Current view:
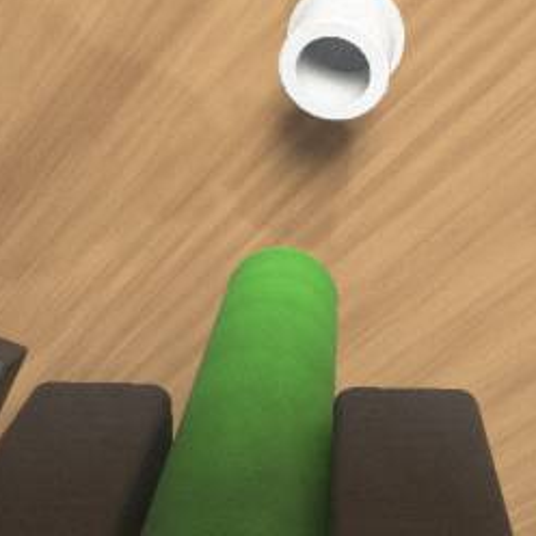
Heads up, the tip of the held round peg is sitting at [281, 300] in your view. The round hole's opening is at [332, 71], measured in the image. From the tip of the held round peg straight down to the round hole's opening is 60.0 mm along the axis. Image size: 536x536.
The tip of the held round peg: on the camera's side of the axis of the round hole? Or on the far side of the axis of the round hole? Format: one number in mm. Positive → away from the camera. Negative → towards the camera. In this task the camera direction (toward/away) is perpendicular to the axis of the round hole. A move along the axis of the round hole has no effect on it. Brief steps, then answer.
Tip at [281, 300], round hole at [332, 71]
Gap along the axis ≈ 60.0 mm
Pushed straight in, it lands at [346, 90]
Its miss has a component of 13.6 px away from the camera
Scale that way ≈ 4.09 px/mm
Offset = 13.6 / 4.09 = 3.3 mm
Final answer: +3.3

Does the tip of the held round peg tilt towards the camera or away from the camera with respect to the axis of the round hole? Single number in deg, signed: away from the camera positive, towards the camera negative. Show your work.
If it were straight, the held round peg would be seen about 47° from end-on
It's seen about 32° from end-on
Its back end leans 47 - 32 = 15° towards the camera, so its tip points away from the camera
Final answer: +15

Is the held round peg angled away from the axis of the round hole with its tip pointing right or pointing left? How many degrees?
3 deg left

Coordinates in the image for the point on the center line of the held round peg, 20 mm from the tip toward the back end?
[261, 410]

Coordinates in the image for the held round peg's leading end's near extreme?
[298, 249]

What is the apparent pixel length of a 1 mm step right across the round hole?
4.6

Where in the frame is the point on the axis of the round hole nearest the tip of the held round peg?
[257, 271]

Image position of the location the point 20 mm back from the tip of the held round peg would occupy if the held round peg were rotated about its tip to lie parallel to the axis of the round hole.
[236, 445]
